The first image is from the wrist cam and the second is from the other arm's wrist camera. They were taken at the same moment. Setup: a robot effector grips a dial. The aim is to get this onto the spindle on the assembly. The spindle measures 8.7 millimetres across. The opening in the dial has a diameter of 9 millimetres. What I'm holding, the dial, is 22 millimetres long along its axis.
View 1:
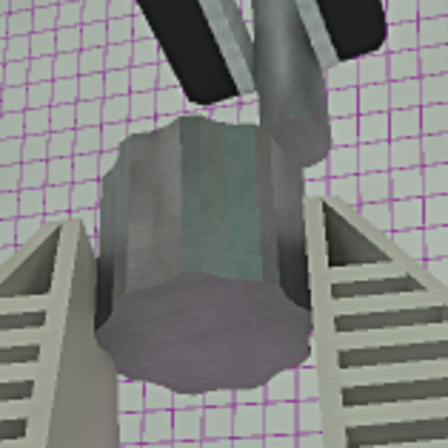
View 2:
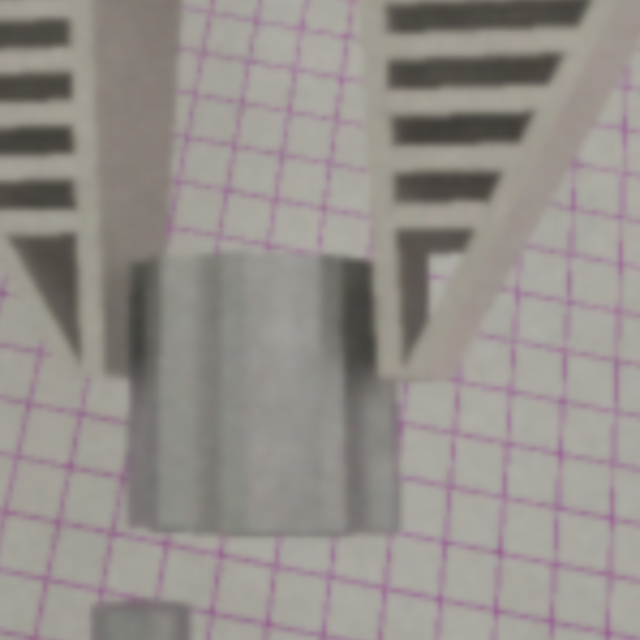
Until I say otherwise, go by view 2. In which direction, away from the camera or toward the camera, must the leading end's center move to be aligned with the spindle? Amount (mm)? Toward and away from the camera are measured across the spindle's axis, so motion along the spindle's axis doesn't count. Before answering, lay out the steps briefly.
View 2: leading end at (265, 529), spindle at (141, 605)
View 1: leading end at (204, 184), spindle at (296, 144)
Let g be the gap along the axis, d the offset away from view 2's camera, and s the offset to the right in view 2
s ≈ 10.6 mm
In view 2 it looks 5.9 mm out along the axis: 0.99 g + 0.11 d = 5.9
In view 1 it looks 3.8 mm out along the axis: 0.7 g + 0.69 d + 0.17 s = 3.8
Solving: g = 6.4 mm, d = -3.6 mm
=> Away, 3.6 mm
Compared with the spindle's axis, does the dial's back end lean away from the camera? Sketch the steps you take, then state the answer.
If it were straight, the dial would be seen about 86° from end-on
It's seen about 87° from end-on
Its back end leans 87 - 86 = 1° away from the camera, so its leading end points toward the camera
=> Yes
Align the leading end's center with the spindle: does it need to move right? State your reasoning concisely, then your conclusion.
Leading end at (265, 529), spindle at (141, 605)
Gap along the axis ≈ 6.4 mm
Pushed straight on, it lands at (266, 611)
Its miss has a component of 125.2 px right
Scale that way ≈ 11.8 px/mm
Offset = 125.2 / 11.8 = 10.6 mm
=> No
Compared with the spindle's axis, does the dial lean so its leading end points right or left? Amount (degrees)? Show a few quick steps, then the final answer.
Leading end at (265, 529)
20 mm back along its center line: (263, 286)
If it were straight, that would be at (260, 285)
The difference has a component of 3.0 px right
At about 11.36 px/mm, that's 3.0 / 11.36 = 0.3 mm
Its back end leans asin(0.3 / 20) = 1° that way, so its leading end points left
=> Left, 1°
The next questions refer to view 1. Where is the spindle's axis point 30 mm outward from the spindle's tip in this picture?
(315, 343)
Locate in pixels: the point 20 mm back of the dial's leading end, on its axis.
(207, 324)
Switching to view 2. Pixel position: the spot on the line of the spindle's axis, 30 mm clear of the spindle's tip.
(141, 247)
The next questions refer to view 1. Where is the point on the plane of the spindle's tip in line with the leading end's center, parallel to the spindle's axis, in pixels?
(203, 146)
